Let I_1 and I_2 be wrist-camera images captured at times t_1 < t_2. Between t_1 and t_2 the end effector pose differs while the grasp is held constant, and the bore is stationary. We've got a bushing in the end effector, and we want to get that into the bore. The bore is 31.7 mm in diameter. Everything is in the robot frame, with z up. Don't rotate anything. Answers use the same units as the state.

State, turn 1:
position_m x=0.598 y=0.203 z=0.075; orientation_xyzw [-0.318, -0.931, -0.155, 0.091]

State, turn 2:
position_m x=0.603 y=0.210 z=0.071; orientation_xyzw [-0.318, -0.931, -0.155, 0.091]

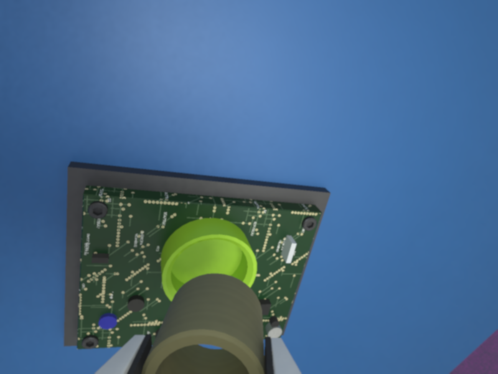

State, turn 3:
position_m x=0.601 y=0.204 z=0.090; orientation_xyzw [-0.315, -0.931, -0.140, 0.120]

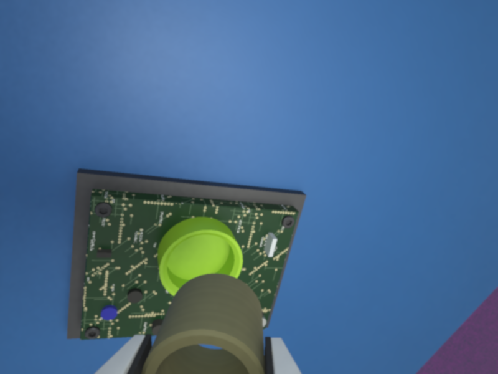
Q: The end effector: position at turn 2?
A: x=0.603 y=0.210 z=0.071

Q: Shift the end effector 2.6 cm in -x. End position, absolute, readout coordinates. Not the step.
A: x=0.575 y=0.204 z=0.090

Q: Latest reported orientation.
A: [-0.315, -0.931, -0.140, 0.120]
